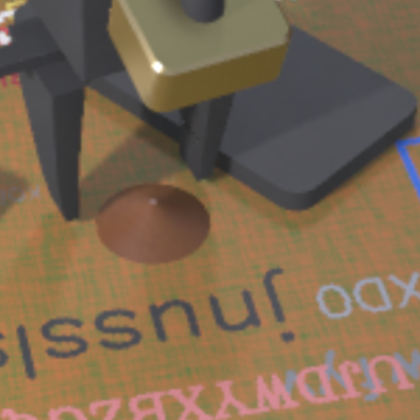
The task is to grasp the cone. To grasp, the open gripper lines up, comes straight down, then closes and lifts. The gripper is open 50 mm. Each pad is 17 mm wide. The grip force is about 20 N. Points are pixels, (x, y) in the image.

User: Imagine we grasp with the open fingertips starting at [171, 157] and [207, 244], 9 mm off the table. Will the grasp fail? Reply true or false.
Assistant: true
